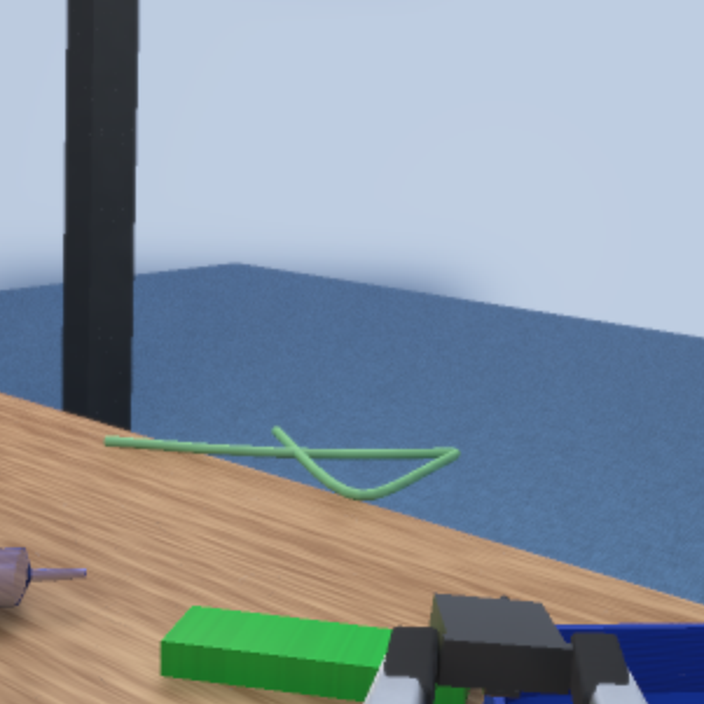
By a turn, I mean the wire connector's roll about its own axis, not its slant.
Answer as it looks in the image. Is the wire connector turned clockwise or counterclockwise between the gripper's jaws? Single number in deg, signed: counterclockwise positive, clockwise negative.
-7
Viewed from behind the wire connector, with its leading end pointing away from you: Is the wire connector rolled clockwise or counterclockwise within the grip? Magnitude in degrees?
7 deg clockwise
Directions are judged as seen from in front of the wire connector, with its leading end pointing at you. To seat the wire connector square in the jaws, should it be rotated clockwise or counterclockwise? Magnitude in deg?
7 deg clockwise
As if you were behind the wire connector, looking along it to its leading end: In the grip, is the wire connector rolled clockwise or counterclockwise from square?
Clockwise
